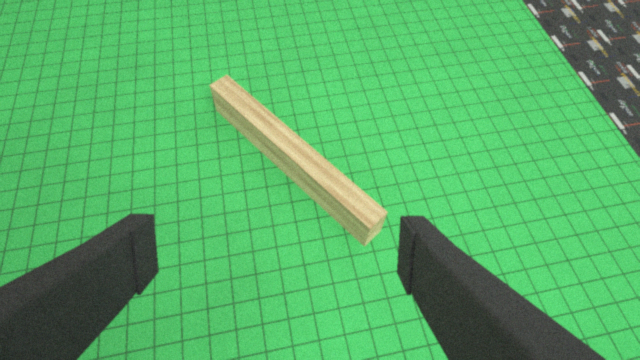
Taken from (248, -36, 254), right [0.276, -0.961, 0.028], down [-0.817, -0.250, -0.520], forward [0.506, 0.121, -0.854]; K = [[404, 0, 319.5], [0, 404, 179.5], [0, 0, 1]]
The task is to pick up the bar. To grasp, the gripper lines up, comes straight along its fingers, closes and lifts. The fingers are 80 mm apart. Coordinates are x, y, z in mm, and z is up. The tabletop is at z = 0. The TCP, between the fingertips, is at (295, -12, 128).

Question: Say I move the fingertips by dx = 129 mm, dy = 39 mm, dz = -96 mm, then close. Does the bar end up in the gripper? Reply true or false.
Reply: false

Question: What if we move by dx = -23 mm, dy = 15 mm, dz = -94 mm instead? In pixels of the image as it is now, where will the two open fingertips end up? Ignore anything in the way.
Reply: (166, 347) and (324, 347)

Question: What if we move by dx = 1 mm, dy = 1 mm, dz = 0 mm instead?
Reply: (154, 239) and (395, 240)

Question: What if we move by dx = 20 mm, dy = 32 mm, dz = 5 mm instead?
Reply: (97, 164) and (323, 167)

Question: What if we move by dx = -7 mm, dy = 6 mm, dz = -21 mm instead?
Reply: (149, 278) and (366, 279)

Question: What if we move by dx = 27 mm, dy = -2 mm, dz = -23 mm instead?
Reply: (211, 208) and (404, 209)

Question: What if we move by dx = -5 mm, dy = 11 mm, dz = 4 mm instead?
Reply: (113, 242) and (363, 244)

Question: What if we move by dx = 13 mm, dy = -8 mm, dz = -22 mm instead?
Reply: (209, 241) and (413, 242)
